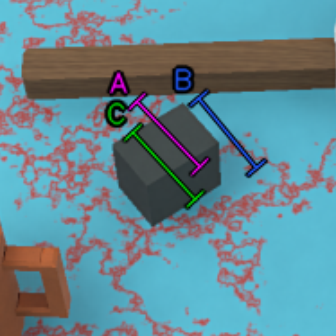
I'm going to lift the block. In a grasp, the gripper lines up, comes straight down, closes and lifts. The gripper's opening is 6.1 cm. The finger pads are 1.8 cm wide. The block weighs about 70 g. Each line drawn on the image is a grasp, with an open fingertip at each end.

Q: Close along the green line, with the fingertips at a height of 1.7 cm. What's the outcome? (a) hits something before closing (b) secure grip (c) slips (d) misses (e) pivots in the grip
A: b
